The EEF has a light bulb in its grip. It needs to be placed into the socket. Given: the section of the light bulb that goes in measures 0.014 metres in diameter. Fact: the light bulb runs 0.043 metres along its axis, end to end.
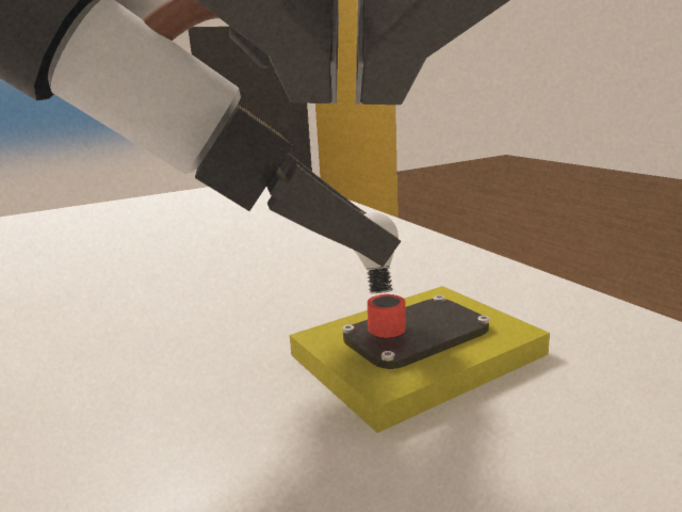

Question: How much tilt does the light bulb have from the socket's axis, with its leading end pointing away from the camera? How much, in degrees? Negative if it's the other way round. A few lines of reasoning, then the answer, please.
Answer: If it were straight, the light bulb would be seen about 67° from end-on
It's seen about 83° from end-on
Its tail end leans 83 - 67 = 16° away from the camera, so its leading end points towards the camera
Final answer: -16
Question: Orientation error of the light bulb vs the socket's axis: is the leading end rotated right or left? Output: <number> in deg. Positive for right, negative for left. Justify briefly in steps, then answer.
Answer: Leading end at (381, 291)
30 mm back along its center line: (374, 237)
If it were straight, that would be at (379, 239)
The difference has a component of 5.6 px left
At about 1.87 px/mm, that's 5.6 / 1.87 = 3.0 mm
Its tail end leans asin(3.0 / 30) = 6° that way, so its leading end points right
Final answer: +6
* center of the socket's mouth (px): (386, 301)
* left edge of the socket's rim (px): (372, 301)
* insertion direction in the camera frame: [0.05, 0.94, 0.33]
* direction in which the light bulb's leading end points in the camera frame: [0.13, 0.99, 0.04]
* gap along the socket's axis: 6.2 mm
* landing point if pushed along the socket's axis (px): (381, 302)
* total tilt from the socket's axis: 17°
